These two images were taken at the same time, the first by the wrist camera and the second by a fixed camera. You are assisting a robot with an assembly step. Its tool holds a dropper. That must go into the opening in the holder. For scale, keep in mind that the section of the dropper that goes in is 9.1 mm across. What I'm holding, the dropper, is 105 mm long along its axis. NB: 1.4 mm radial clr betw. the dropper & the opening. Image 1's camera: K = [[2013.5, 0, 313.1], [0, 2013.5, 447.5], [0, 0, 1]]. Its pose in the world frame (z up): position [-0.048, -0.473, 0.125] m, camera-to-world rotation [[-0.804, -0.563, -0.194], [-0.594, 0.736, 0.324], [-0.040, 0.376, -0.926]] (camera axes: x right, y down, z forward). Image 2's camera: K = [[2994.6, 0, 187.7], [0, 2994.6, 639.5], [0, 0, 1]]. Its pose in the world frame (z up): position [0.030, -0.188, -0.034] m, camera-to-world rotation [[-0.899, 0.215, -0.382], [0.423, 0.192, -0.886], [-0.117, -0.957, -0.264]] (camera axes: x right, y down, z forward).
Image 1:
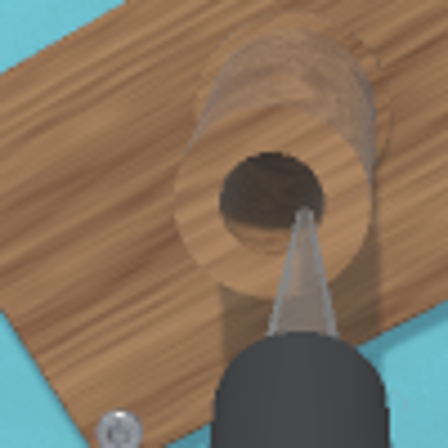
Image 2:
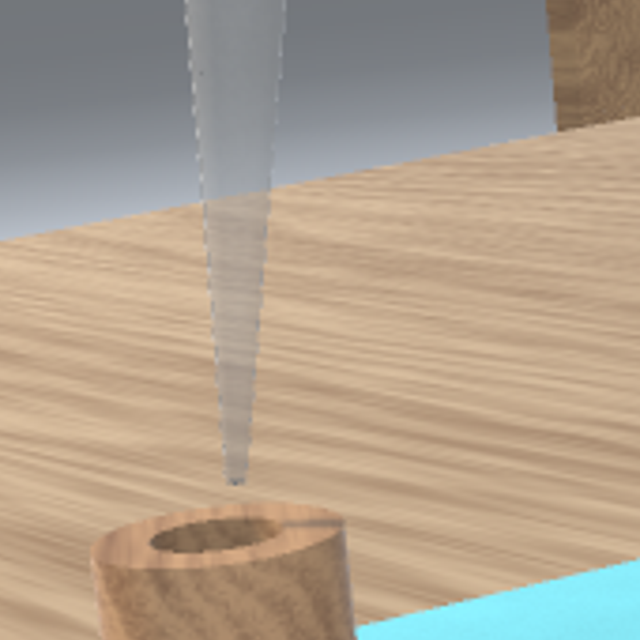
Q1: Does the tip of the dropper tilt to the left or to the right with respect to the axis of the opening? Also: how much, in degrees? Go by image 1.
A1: 3° left

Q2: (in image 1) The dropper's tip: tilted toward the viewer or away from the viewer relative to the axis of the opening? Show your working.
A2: Tip at (304, 216)
50 mm back along its center line: (300, 427)
If it were straight, that would be at (279, 371)
The difference has a component of 52.9 px away from the viewer
At about 10.67 px/mm, that's 52.9 / 10.67 = 5.0 mm
Its rear end leans asin(5.0 / 50) = 6° that way, so its tip points toward the viewer
=> toward
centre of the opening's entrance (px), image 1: (272, 204)
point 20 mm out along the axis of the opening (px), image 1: (260, 255)
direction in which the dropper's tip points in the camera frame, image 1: [0.00, -0.47, 0.88]
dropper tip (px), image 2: (235, 482)
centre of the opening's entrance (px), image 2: (216, 534)
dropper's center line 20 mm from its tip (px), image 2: (235, 252)
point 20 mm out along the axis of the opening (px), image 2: (189, 305)
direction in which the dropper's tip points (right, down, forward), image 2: [0.01, 0.96, 0.28]
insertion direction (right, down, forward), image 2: [0.12, 0.96, 0.26]
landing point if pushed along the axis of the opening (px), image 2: (240, 523)
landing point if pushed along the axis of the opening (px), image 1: (306, 207)

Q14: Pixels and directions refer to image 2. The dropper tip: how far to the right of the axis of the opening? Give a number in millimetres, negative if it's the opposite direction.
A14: 2.2

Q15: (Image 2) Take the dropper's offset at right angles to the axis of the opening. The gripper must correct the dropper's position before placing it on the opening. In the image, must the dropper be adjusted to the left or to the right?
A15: To the left
